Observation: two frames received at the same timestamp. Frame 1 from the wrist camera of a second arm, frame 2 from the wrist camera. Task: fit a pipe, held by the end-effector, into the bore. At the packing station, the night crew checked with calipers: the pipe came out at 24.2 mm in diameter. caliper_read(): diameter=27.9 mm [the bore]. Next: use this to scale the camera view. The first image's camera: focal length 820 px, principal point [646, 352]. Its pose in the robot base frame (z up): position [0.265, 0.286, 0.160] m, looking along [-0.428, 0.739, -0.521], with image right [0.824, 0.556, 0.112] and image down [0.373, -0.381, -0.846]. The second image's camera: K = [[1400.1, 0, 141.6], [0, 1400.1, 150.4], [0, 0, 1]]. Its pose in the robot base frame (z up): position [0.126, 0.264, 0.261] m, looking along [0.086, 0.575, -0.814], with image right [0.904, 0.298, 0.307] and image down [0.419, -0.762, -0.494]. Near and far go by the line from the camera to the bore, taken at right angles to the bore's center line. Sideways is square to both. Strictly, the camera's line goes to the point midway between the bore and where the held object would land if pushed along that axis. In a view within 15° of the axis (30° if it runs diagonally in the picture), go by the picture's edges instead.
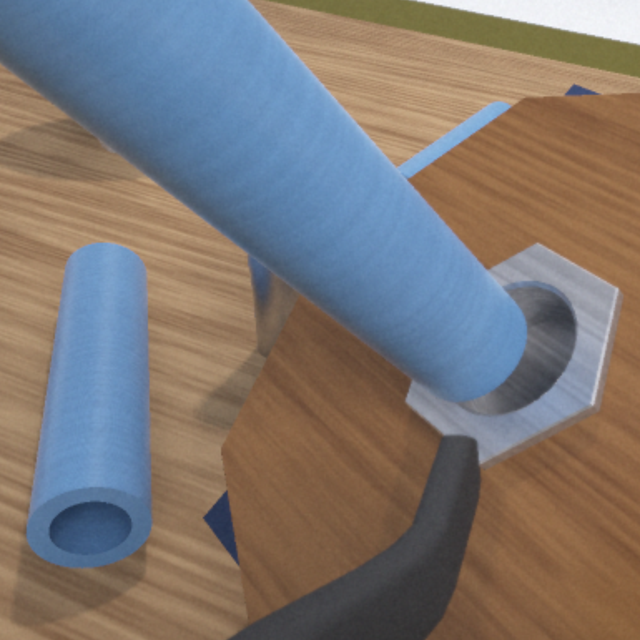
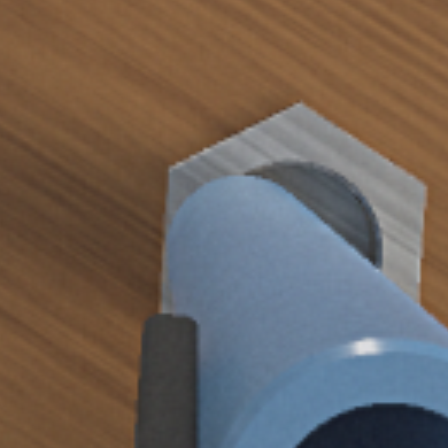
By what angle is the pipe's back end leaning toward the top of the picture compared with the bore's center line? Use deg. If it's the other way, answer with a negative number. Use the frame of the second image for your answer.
-1
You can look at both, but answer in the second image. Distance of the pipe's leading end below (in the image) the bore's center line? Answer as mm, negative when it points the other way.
0
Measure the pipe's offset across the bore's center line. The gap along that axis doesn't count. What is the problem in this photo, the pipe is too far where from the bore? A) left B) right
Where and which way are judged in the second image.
A
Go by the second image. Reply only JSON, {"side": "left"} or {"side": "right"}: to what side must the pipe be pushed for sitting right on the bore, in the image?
{"side": "right"}
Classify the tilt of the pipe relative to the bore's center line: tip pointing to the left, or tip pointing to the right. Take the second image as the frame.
Left
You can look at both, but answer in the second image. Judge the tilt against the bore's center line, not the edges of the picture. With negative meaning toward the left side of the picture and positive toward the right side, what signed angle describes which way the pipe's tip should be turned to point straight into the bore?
+3°
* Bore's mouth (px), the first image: [508, 346]
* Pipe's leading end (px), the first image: [470, 345]
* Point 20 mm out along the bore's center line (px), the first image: [451, 293]
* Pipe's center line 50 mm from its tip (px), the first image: [303, 189]
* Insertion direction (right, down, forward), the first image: [0.36, 0.45, 0.82]
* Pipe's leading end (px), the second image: [241, 249]
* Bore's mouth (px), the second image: [291, 251]
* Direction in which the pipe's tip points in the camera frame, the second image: [0.00, -0.06, 1.00]
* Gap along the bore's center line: 1 mm
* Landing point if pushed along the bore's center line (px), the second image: [241, 248]
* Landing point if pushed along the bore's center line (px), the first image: [473, 347]
